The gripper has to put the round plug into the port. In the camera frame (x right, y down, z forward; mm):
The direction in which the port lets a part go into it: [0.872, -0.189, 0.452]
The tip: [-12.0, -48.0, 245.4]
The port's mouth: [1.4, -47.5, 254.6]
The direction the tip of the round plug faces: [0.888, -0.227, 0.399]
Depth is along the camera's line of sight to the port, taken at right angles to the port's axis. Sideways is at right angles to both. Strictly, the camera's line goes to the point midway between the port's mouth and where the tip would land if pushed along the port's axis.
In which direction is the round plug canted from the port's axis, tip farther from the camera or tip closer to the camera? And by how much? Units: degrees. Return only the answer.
Closer, 3 deg
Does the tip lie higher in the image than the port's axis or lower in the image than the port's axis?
Higher
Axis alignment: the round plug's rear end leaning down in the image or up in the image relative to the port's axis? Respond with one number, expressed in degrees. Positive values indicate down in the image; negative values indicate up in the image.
3
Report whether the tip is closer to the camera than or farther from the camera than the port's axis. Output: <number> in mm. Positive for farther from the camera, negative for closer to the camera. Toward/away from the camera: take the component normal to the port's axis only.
-1.6
